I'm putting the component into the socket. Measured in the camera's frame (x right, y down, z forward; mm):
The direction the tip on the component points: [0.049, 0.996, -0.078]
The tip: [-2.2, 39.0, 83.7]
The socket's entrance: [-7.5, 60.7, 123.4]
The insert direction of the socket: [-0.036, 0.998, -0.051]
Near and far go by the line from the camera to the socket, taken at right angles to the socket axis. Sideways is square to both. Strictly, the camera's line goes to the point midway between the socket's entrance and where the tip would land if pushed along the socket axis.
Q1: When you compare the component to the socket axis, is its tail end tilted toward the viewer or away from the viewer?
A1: away
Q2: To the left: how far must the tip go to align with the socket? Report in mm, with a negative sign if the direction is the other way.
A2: 3
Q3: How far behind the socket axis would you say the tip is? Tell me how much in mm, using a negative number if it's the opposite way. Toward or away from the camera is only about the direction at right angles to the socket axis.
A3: -41
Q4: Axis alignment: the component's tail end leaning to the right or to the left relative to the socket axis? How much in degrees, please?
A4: 4.8° left
